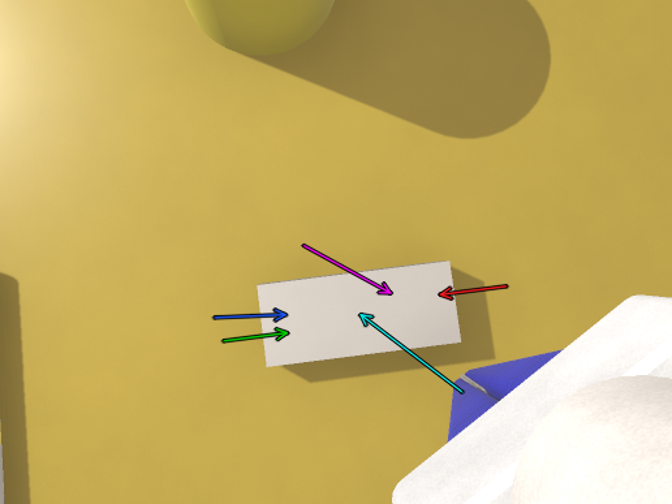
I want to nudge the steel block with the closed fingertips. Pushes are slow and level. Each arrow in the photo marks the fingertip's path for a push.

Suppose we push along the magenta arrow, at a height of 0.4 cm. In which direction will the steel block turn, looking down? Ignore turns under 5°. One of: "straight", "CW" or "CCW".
CW
